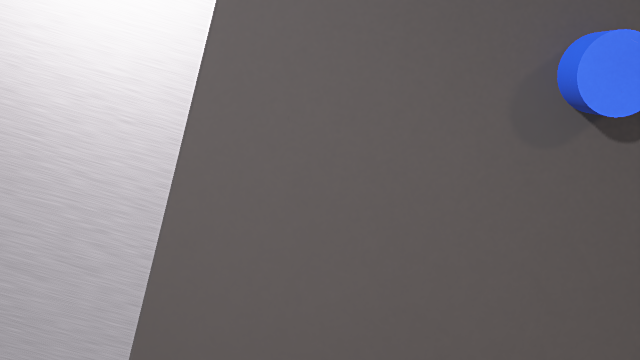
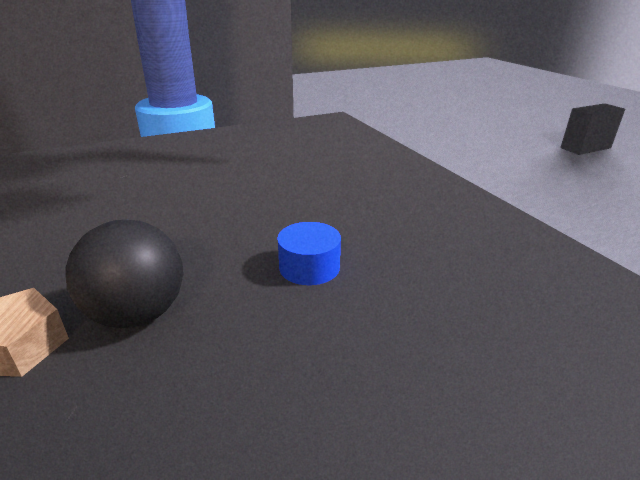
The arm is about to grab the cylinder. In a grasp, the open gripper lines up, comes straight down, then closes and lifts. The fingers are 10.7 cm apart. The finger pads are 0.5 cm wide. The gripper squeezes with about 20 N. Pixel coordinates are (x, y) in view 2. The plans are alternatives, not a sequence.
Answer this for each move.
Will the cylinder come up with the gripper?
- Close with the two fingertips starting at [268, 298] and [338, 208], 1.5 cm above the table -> Yes.
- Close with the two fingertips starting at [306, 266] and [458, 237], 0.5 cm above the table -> No.
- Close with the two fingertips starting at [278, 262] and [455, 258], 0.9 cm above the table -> No.
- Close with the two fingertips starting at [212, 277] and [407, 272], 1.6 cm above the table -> No.
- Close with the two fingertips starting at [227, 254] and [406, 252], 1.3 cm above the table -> Yes.
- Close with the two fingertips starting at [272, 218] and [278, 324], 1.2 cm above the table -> No.
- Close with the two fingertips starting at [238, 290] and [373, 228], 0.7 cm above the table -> Yes.
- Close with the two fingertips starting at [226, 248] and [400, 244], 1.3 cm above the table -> Yes.
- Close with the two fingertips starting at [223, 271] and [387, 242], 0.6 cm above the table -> Yes.
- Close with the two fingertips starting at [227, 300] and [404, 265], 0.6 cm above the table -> No.
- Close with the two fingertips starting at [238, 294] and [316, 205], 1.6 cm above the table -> No.
